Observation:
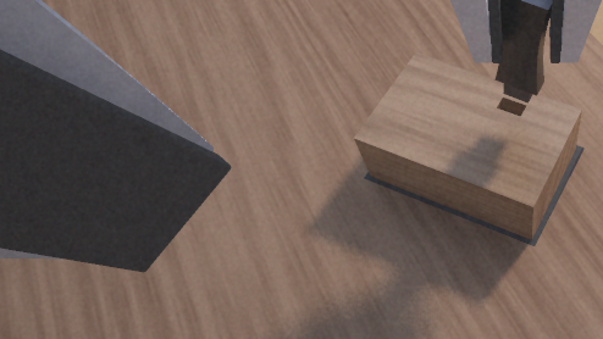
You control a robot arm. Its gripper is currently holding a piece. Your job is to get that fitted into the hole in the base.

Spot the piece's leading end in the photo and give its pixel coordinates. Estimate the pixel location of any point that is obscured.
(518, 93)
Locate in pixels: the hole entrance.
(511, 106)
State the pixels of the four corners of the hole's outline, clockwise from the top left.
(502, 97), (526, 105), (520, 116), (496, 108)
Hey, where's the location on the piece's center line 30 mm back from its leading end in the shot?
(525, 11)
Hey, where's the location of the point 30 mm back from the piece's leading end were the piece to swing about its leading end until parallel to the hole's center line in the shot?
(518, 9)
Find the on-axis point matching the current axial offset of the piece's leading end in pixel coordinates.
(511, 86)
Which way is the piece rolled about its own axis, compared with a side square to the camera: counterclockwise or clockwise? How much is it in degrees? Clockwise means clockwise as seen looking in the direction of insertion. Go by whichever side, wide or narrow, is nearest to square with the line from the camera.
Clockwise, 19.4 degrees
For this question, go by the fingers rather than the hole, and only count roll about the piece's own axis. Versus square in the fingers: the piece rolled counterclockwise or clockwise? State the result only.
Clockwise
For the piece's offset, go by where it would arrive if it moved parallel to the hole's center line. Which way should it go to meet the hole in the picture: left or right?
Left
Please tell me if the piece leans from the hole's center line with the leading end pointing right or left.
Left
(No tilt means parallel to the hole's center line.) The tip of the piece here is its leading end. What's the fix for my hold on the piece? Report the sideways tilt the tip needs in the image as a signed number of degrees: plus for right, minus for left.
3.2°
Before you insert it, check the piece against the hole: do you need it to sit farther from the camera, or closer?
Farther
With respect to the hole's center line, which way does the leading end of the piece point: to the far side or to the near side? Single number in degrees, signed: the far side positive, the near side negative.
1.5
